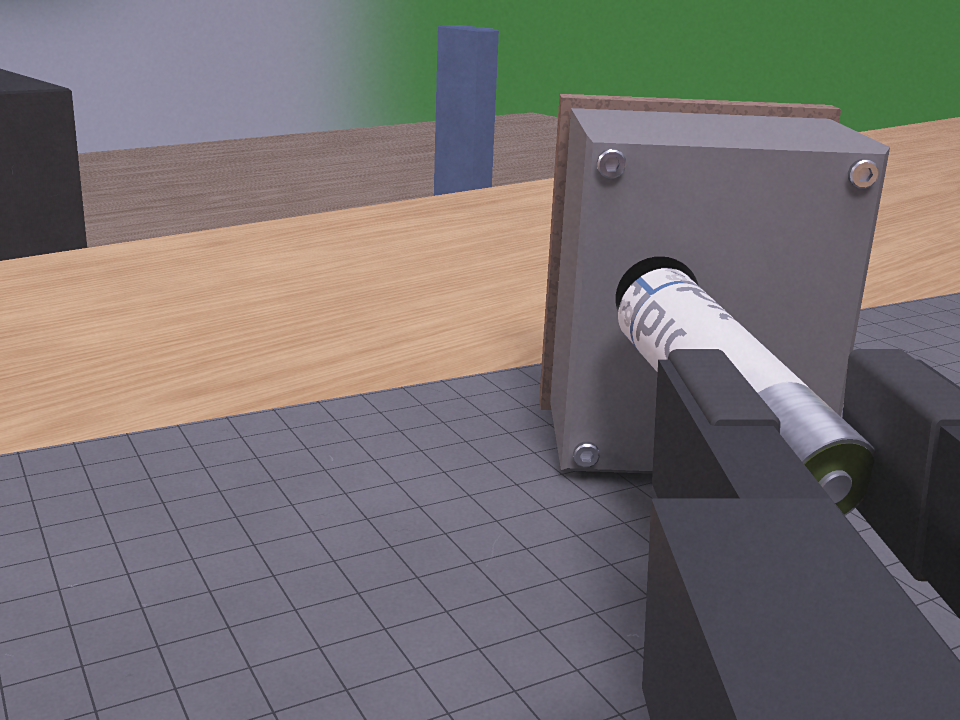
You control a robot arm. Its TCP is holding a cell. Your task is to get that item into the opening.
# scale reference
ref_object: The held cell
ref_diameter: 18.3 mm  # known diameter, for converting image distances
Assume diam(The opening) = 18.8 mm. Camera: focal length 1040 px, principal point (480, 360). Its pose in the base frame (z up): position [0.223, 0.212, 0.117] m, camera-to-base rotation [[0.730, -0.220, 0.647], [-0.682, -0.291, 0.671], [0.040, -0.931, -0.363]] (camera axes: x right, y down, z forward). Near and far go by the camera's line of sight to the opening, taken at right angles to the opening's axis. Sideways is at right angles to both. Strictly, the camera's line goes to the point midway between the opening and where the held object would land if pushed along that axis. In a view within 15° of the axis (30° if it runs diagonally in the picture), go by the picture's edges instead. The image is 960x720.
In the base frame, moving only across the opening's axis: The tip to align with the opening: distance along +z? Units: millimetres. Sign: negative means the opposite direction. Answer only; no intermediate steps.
-0.8
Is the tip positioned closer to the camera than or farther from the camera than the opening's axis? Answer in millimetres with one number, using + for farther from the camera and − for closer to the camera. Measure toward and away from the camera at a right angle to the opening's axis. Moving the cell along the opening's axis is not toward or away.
-1.6
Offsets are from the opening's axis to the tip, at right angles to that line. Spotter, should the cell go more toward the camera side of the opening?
No
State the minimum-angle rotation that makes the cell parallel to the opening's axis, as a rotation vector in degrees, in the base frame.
[-6, 6, -18]
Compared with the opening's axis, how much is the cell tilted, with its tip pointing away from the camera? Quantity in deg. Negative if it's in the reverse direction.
-17
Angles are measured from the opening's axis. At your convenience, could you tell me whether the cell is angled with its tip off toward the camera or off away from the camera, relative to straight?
Toward
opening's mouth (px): (657, 297)
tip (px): (656, 306)
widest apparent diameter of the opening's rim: 85 px
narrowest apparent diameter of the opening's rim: 78 px
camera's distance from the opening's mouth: 23.6 cm
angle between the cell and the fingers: 23°
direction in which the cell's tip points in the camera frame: [-0.30, -0.49, 0.82]
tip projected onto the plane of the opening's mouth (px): (649, 293)
